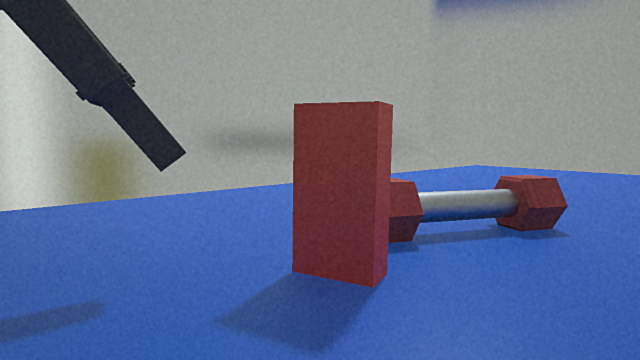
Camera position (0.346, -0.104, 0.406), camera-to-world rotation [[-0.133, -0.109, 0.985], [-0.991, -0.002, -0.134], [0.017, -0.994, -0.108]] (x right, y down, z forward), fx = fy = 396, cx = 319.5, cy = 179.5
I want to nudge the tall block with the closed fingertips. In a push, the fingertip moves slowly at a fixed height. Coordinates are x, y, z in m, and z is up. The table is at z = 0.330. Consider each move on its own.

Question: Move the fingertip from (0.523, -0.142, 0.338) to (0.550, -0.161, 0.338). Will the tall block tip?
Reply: No.

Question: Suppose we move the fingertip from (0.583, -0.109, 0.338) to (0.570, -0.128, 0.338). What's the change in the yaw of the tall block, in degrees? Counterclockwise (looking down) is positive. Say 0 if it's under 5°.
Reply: 0
